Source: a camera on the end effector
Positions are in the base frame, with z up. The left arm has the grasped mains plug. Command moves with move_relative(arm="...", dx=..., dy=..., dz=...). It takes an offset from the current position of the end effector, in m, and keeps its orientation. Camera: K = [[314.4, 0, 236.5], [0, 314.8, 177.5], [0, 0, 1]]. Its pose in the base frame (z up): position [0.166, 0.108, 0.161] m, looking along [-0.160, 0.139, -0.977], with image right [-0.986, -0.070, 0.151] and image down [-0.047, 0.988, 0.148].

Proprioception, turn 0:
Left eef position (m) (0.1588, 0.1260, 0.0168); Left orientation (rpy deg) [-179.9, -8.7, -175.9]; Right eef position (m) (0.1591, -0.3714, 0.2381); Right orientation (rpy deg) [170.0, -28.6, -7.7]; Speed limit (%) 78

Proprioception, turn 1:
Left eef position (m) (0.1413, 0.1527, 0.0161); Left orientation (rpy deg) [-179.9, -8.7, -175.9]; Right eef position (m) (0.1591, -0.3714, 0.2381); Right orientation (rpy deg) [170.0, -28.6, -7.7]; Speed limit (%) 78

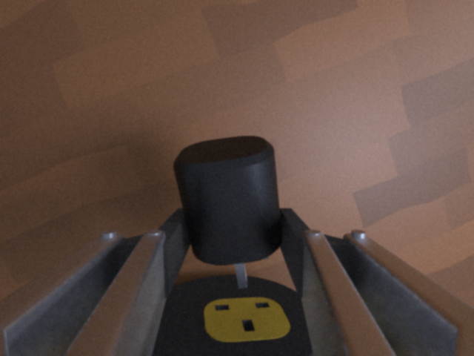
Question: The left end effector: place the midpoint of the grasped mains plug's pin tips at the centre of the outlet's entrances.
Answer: move_relative(arm="left", dx=-0.0035, dy=0.0242, dz=-0.0008)

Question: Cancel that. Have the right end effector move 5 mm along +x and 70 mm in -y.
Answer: move_relative(arm="right", dx=0.0050, dy=-0.0700, dz=0.0000)

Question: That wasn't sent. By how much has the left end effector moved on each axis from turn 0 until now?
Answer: (-0.0175, 0.0267, -0.0007)
